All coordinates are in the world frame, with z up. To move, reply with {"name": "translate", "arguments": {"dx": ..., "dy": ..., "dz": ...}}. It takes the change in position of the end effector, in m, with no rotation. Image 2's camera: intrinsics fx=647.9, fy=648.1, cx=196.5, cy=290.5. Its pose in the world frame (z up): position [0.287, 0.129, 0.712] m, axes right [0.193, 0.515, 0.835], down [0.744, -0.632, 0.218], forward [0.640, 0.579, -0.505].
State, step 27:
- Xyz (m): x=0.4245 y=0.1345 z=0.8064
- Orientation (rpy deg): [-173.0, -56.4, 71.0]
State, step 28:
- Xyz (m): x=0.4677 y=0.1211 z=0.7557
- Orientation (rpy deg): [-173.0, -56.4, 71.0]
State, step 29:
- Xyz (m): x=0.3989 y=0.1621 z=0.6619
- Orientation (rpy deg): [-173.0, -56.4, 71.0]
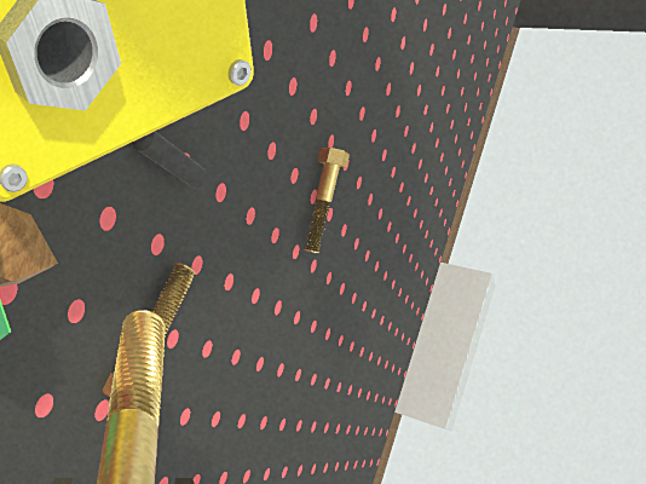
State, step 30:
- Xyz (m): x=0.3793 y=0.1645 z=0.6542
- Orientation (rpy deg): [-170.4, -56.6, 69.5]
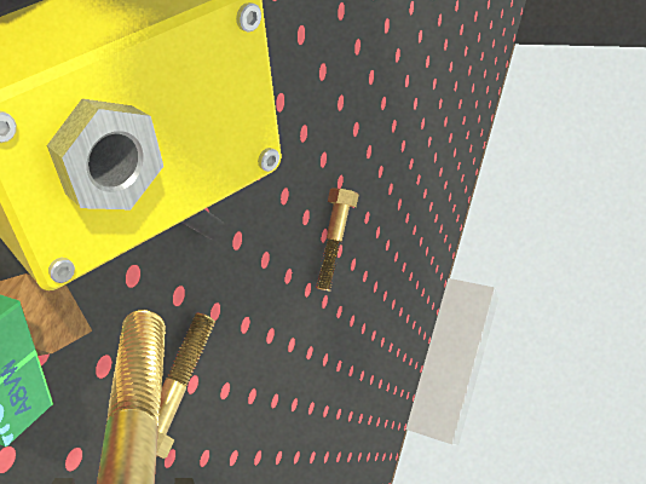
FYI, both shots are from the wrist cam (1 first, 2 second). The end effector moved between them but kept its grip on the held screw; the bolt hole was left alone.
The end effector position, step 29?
x=0.3989 y=0.1621 z=0.6619
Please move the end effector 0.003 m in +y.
{"name": "translate", "arguments": {"dx": 0.0000, "dy": 0.0030, "dz": 0.0000}}
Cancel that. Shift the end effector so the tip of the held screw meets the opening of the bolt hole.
{"name": "translate", "arguments": {"dx": -0.0378, "dy": 0.0083, "dz": -0.0012}}
